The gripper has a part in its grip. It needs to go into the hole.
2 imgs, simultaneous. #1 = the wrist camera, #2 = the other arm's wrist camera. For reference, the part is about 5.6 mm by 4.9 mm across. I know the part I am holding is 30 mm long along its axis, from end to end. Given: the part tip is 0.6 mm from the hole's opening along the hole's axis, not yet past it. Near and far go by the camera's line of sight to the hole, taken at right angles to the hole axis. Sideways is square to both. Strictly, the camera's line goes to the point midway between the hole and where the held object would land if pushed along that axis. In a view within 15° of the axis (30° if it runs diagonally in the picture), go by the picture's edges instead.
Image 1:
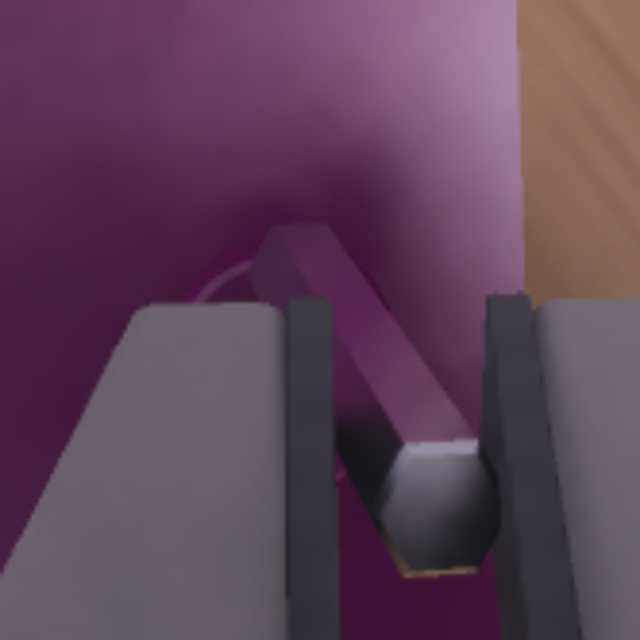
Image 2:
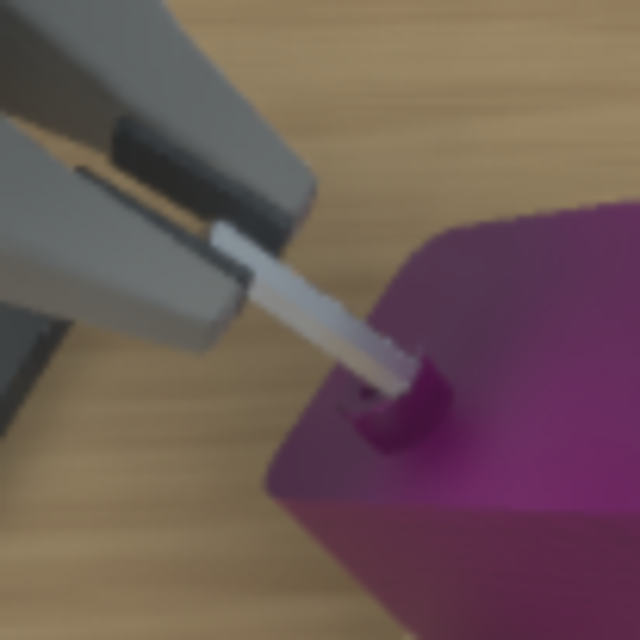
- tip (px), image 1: x=297, y=268
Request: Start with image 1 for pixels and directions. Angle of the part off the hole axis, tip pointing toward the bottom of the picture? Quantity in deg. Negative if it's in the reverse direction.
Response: -5
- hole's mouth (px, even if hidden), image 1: x=284, y=375
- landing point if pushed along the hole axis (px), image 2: x=406, y=382
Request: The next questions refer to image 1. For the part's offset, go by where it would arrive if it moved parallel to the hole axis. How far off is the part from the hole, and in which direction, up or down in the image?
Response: 5.5 mm up
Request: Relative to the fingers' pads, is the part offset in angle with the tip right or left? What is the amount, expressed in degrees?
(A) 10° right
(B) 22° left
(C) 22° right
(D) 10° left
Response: D
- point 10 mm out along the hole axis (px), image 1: x=282, y=432
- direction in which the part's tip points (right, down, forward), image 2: [0.70, 0.48, 0.53]
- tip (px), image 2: x=403, y=378
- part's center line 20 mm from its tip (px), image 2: x=273, y=285
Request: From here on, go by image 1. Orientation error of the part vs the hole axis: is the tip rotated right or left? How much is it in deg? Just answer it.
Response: 10° left
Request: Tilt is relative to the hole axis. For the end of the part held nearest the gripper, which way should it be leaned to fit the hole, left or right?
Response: left
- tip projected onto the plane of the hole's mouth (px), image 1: x=297, y=266
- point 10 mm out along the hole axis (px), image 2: x=328, y=321
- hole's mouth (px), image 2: x=378, y=378
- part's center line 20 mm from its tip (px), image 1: x=382, y=410
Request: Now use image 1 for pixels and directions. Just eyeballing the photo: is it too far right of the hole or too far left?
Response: It's too far right.
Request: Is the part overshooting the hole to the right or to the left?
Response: right
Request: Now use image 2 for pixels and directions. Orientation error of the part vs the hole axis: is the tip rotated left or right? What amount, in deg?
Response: 12° right
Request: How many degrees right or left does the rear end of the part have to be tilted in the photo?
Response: 12° right.
